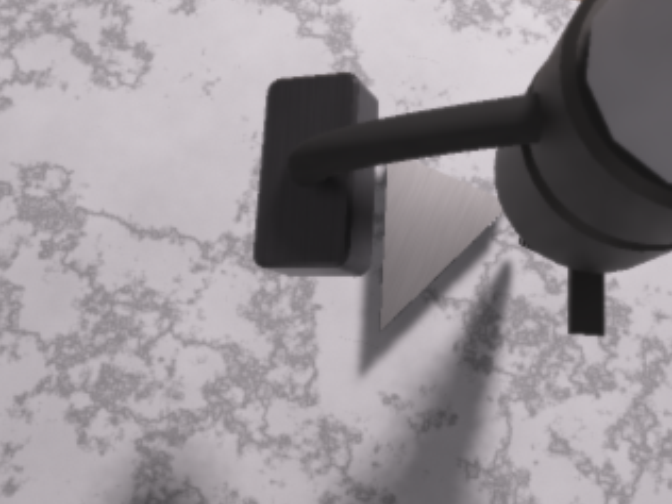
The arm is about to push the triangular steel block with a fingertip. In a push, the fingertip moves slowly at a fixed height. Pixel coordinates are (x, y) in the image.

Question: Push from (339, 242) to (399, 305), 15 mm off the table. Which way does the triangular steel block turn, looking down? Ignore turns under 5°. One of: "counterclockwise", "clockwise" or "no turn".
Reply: counterclockwise
